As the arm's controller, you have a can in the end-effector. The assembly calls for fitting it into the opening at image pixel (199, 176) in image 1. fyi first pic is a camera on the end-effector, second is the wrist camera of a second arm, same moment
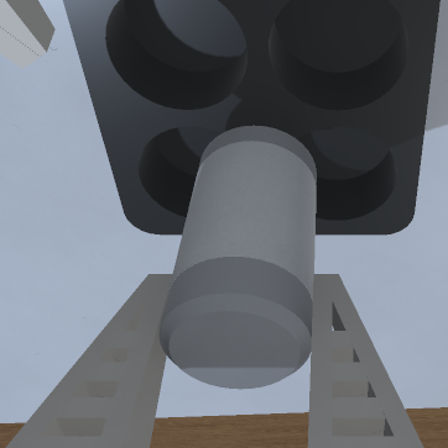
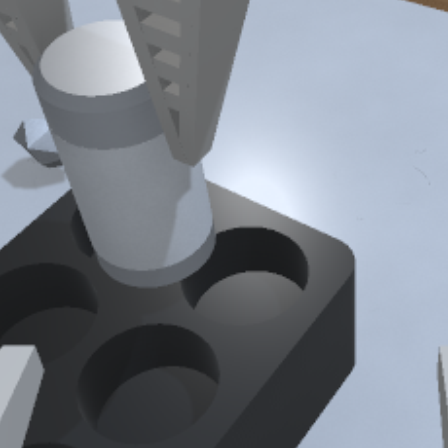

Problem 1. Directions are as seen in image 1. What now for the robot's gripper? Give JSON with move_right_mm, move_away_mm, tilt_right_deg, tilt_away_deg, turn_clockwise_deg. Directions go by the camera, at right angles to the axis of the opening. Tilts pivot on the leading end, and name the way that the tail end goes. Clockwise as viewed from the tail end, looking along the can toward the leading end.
{"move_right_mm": -13.5, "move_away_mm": 12.9, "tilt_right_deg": 0, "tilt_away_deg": 0, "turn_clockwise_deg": 0}
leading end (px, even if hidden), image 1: (259, 168)
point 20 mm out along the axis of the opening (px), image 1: (185, 231)
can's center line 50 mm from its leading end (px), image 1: (235, 347)
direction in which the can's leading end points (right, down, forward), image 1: [0.00, -0.68, 0.74]
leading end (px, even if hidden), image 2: (158, 247)
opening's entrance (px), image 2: (244, 273)
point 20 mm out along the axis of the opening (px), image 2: (234, 213)
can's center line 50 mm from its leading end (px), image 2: (105, 61)
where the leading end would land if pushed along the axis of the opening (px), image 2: (165, 271)
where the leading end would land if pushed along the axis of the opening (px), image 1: (262, 146)
